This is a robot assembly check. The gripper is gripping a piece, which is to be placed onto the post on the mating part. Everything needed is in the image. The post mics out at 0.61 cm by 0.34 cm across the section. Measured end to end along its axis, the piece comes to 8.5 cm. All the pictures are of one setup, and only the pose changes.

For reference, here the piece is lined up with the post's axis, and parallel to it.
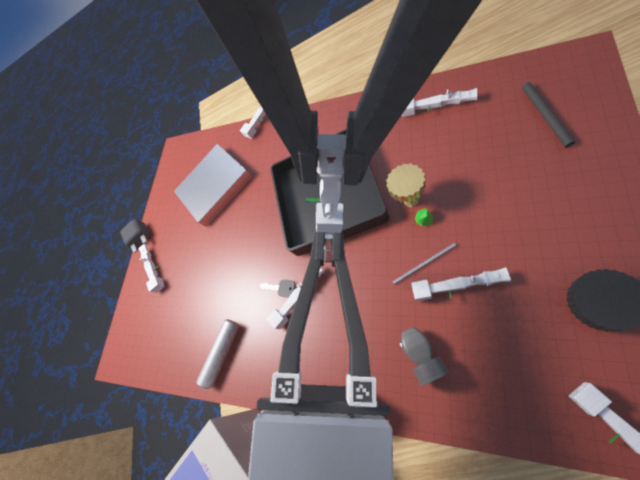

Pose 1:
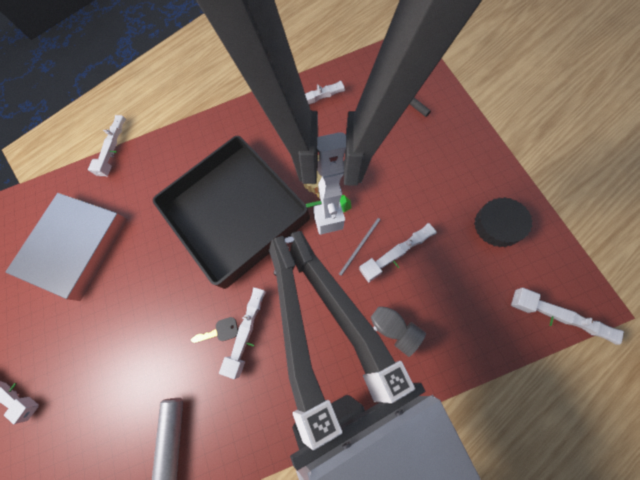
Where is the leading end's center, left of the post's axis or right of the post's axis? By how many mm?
right, 19.7 mm
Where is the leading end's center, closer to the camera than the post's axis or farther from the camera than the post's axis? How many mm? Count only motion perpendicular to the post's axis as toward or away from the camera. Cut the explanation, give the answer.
farther, 19.7 mm
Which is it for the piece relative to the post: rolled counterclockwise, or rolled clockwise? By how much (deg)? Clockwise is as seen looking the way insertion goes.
clockwise, 10.3 degrees
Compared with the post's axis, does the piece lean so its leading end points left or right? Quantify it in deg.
right, 11.0 degrees
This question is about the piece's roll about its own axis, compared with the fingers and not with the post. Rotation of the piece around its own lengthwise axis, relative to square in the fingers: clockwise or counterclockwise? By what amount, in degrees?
counterclockwise, 15.9 degrees

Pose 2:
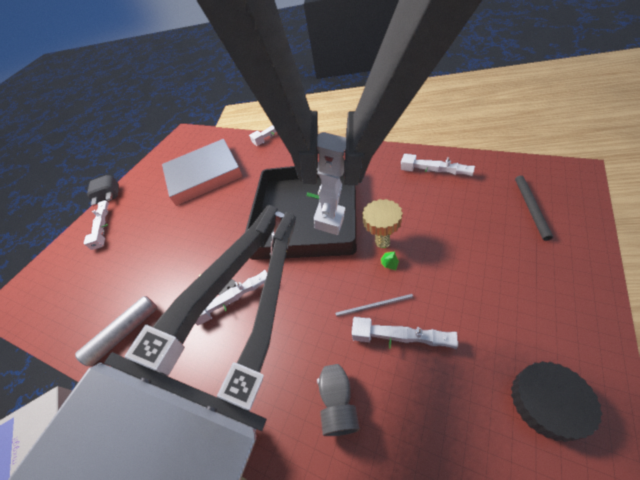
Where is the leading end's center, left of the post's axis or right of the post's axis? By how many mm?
right, 33.9 mm
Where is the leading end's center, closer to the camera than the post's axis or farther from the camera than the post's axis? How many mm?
closer, 1.5 mm
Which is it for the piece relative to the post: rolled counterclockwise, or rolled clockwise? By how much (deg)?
counterclockwise, 2.8 degrees
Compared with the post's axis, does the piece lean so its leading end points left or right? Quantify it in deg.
right, 8.9 degrees
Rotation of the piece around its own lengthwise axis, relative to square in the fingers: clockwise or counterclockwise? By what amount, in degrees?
clockwise, 15.6 degrees

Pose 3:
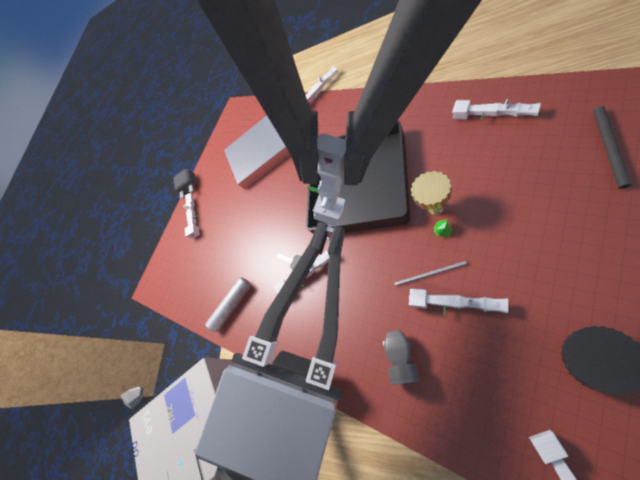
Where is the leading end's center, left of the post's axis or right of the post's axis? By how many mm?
right, 1.5 mm
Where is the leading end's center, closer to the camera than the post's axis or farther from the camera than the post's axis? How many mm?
closer, 1.2 mm
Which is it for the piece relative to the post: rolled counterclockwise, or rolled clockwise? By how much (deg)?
clockwise, 2.1 degrees
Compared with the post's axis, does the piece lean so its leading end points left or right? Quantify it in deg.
left, 4.2 degrees
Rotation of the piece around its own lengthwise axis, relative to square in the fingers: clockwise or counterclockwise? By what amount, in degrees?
clockwise, 17.1 degrees
